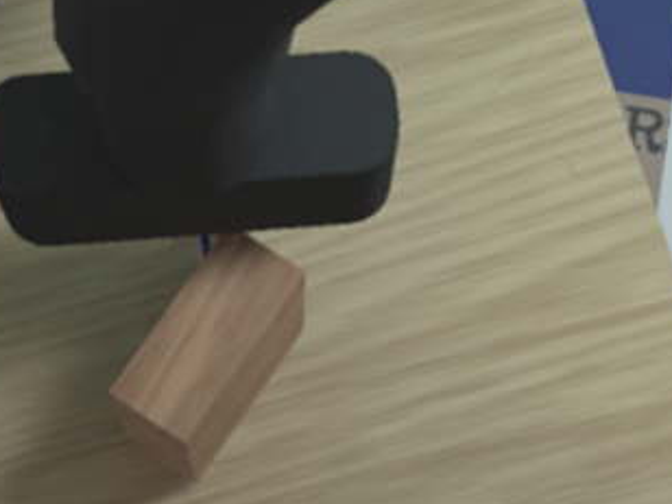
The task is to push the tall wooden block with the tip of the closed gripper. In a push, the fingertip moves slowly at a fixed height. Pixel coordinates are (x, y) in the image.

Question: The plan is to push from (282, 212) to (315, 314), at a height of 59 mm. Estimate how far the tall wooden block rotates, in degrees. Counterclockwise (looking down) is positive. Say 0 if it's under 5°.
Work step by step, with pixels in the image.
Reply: In the image, it goes mostly down.
The center of mass is at (212, 359). Projected to the push's height, it's at (209, 340).
The push's line passes right of the center of mass.
Pushing down, right of the center of mass, turns it clockwise.
Answer: -25
